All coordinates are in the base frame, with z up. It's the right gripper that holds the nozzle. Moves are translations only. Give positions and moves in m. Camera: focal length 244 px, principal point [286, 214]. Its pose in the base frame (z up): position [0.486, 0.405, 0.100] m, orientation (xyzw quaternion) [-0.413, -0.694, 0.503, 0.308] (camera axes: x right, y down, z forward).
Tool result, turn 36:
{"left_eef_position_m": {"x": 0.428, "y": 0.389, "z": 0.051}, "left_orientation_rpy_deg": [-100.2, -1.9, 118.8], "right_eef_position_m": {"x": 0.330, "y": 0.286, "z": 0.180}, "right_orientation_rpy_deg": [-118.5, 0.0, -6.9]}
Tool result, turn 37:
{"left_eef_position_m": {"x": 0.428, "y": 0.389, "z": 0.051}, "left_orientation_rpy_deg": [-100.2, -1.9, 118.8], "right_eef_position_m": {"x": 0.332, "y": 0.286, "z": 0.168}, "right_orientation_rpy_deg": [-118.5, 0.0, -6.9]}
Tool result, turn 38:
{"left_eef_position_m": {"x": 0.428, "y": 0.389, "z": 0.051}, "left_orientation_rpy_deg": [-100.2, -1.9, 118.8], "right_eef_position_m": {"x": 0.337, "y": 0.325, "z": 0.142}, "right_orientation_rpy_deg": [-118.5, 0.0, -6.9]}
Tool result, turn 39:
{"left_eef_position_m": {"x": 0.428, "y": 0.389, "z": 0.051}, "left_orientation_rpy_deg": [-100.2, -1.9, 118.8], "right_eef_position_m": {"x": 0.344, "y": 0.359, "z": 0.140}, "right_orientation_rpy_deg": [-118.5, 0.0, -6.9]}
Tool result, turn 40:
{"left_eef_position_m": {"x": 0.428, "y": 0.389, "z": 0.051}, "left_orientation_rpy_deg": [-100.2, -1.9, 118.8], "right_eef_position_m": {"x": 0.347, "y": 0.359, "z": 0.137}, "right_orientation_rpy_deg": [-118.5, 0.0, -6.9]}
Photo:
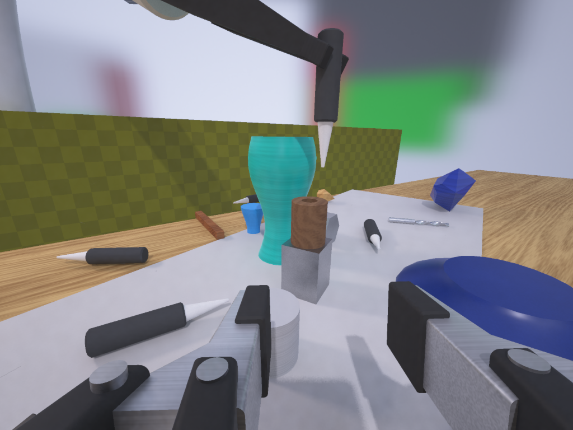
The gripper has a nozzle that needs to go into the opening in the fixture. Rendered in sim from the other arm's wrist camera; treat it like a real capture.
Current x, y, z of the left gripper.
{"x": 0.428, "y": 0.389, "z": 0.051}
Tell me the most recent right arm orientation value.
[-118.5, 0.0, -6.9]
